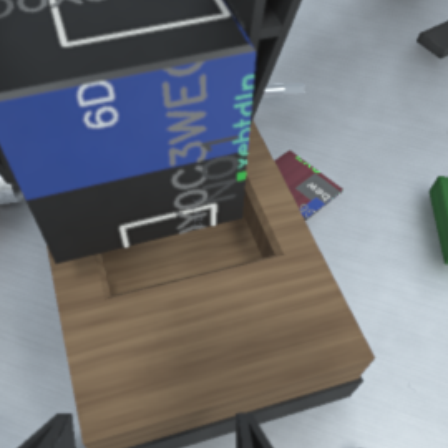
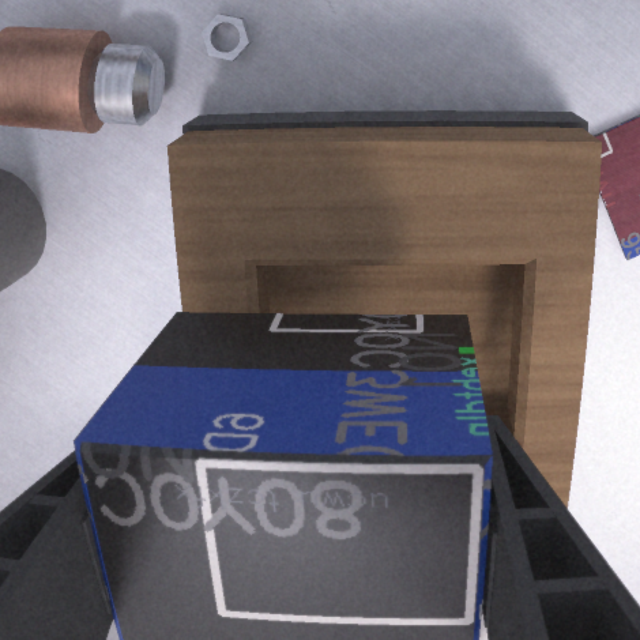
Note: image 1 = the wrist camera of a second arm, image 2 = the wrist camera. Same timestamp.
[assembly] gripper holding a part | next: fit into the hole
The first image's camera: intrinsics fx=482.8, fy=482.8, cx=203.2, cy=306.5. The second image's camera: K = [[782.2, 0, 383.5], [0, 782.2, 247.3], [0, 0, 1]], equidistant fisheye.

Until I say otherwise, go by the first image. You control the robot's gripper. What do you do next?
Tilt the part's rear end 2.3° towards the camera, pivoting on its leading end. Shift the part 12.2 mm right and 3.2 mm away from the camera. Then slide it straight in.
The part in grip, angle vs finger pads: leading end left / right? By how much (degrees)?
Right, 1.4°
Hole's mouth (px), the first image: [178, 222]
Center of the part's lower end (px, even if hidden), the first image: [136, 194]
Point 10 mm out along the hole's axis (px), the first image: [177, 202]
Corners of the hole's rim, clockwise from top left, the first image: [86, 195], [235, 163], [276, 251], [110, 292]
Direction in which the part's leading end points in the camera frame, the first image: [0.02, 0.52, 0.86]
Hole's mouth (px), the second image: [391, 360]
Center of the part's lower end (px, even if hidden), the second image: [323, 408]
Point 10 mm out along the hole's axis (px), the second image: [390, 382]
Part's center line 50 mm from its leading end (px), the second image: [283, 578]
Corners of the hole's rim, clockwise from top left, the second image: [254, 269], [526, 267], [515, 440], [268, 441]
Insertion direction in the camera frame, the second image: [0.01, -0.31, 0.95]
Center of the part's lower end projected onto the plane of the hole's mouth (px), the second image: [330, 364]
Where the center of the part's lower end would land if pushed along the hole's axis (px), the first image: [142, 233]
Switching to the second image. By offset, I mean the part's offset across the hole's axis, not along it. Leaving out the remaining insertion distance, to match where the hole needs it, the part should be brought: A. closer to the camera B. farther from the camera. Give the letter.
A
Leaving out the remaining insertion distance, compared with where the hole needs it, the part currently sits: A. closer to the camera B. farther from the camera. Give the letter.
B
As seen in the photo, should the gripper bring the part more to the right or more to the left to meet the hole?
It should bring it more to the right.
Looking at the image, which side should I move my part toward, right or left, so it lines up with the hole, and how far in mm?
Right, 12.4 mm
